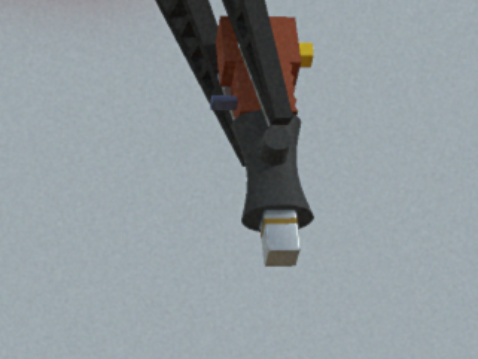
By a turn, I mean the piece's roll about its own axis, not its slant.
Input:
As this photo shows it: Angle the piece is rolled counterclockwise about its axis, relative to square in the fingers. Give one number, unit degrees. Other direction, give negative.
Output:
+15

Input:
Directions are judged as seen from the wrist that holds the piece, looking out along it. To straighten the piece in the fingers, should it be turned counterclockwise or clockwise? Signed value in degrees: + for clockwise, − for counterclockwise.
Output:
-15

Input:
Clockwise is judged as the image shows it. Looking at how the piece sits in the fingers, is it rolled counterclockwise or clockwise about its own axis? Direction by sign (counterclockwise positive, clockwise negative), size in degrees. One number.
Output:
+15

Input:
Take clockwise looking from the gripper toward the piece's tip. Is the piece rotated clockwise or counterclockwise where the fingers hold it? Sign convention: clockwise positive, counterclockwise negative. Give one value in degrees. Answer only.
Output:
+15
